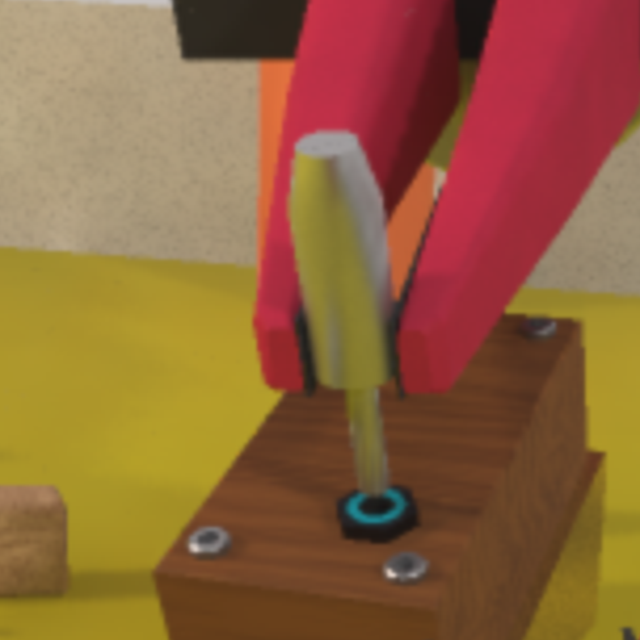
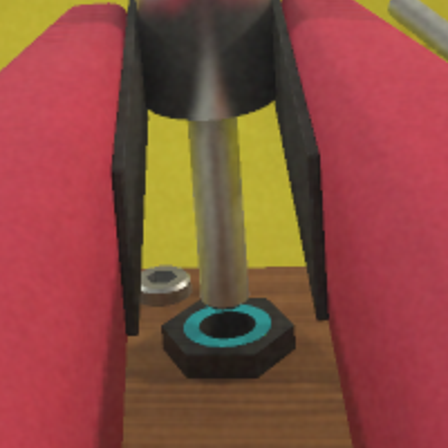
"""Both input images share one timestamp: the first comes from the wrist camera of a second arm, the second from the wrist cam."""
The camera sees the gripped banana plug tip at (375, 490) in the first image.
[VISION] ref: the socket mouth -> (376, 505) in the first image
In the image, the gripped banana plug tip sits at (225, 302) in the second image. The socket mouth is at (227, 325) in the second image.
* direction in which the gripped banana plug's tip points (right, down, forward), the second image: [0.06, 0.96, 0.26]
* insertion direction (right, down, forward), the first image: [0.04, 0.77, 0.63]
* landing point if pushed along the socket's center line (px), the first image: (377, 504)
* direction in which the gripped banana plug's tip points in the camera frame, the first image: [0.04, 0.77, 0.63]
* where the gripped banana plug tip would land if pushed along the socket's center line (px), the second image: (227, 326)
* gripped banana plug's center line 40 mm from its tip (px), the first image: (334, 194)
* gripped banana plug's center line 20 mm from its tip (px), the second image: (208, 73)
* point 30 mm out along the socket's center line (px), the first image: (347, 293)
